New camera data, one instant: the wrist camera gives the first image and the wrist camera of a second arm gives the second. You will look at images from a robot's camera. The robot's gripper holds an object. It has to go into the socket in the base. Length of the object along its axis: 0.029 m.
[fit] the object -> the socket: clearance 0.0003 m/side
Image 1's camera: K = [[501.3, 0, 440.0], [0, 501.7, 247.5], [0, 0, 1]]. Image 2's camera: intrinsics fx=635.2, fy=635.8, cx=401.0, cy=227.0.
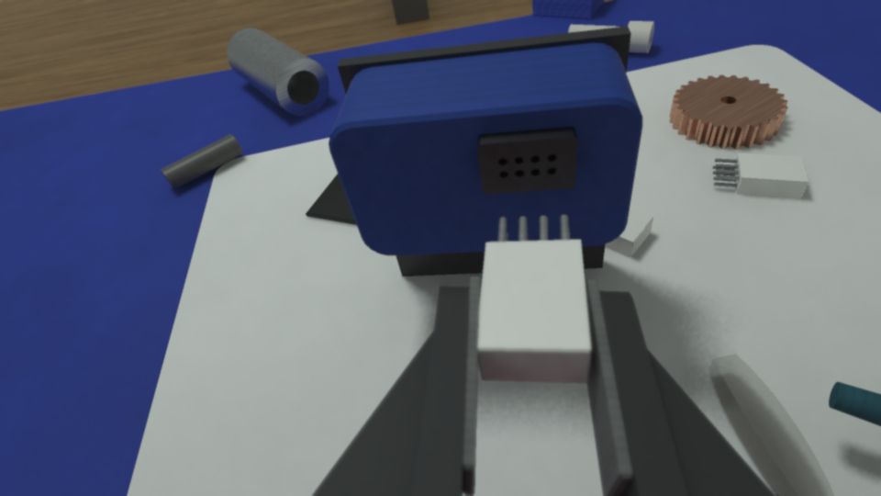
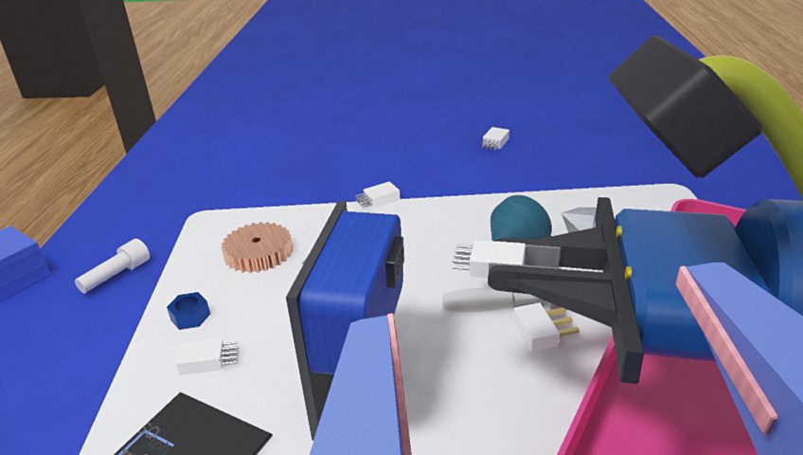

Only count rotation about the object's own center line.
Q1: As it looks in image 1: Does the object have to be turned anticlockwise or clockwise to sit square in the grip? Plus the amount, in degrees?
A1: Clockwise, 7°
